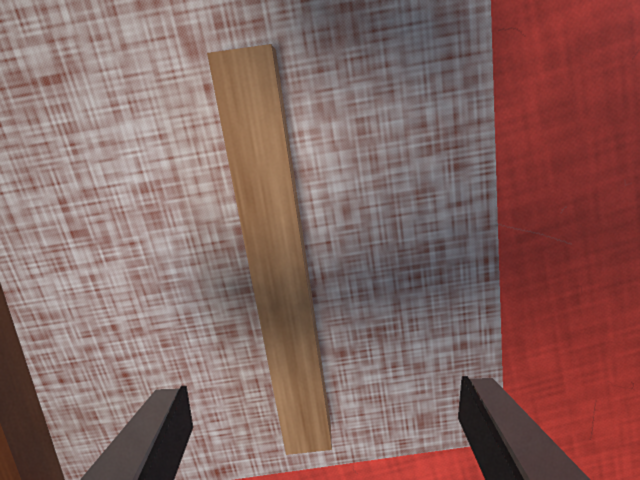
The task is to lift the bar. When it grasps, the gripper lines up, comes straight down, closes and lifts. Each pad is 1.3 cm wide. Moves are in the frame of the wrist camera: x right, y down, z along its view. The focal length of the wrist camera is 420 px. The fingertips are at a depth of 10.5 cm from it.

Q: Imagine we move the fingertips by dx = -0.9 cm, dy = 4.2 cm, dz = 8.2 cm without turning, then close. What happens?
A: It's held firmly, and lifts cleanly.

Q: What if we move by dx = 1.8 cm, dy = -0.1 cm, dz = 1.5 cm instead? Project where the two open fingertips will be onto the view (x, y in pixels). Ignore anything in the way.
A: [268, 382] and [504, 374]

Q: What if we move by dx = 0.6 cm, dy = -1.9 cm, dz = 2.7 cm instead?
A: [237, 312] and [450, 305]

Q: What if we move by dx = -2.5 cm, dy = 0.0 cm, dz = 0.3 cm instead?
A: [97, 401] and [358, 392]
